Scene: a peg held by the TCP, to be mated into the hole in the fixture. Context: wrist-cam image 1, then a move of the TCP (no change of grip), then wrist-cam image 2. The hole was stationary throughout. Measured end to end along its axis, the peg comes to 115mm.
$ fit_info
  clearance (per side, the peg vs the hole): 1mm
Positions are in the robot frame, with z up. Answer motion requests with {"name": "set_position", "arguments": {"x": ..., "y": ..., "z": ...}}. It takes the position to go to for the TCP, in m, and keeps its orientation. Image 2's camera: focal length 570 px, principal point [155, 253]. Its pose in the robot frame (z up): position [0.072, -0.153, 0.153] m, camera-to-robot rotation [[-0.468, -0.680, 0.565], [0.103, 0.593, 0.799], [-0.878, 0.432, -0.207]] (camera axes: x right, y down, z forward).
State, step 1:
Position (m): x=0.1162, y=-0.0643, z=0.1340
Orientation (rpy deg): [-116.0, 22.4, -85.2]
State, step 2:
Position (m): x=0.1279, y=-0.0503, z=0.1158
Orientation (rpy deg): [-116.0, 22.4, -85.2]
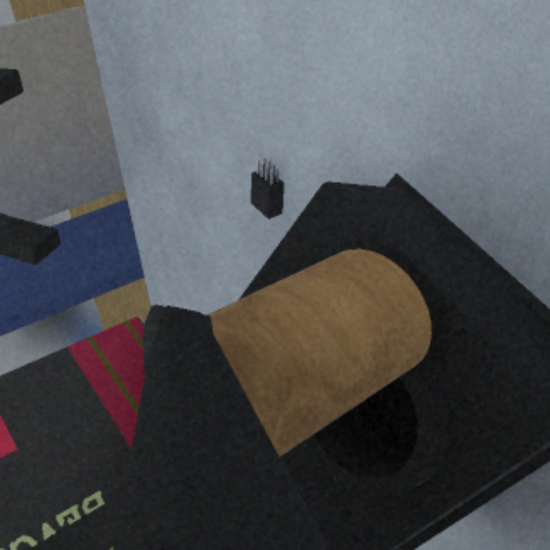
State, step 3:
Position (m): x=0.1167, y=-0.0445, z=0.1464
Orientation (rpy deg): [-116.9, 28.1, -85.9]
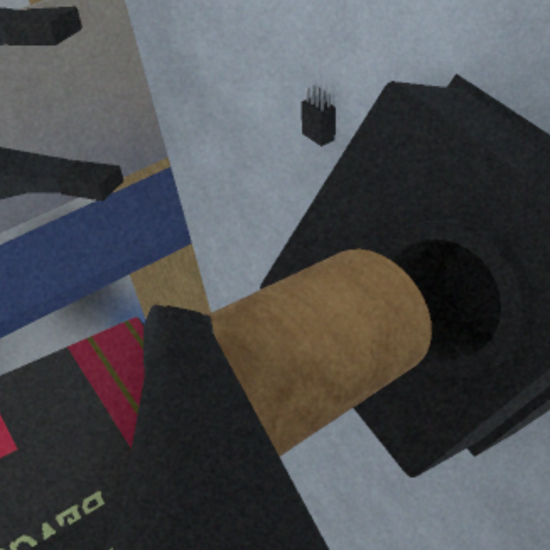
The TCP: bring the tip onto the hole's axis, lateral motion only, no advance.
{"name": "set_position", "arguments": {"x": 0.1165, "y": -0.0421, "z": 0.1477}}
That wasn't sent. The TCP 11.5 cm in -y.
{"name": "set_position", "arguments": {"x": 0.1167, "y": -0.1595, "z": 0.1464}}
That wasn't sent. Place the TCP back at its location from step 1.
{"name": "set_position", "arguments": {"x": 0.1162, "y": -0.0643, "z": 0.1340}}
